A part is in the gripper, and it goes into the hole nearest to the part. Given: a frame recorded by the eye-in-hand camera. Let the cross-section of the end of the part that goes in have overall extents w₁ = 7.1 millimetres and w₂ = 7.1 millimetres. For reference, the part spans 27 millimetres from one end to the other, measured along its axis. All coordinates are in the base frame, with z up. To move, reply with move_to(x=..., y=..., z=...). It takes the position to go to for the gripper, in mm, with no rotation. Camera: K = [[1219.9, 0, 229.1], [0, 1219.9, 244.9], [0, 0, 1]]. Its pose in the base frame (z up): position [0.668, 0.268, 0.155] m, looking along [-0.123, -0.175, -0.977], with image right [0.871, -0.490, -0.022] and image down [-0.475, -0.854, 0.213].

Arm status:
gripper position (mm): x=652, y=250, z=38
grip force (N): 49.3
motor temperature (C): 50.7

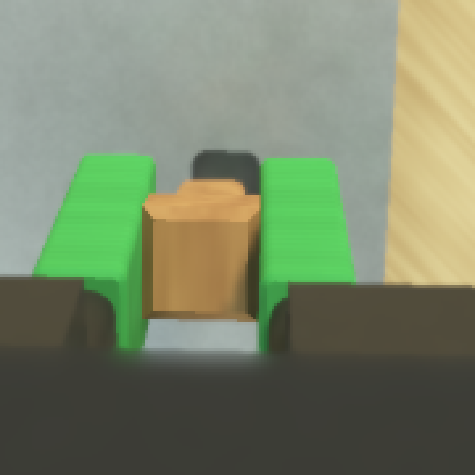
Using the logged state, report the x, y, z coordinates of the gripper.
x=652, y=250, z=38
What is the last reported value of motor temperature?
50.7 C
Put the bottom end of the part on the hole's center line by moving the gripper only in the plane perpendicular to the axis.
move_to(x=653, y=250, z=38)
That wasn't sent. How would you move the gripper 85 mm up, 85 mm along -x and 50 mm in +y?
move_to(x=567, y=300, z=123)
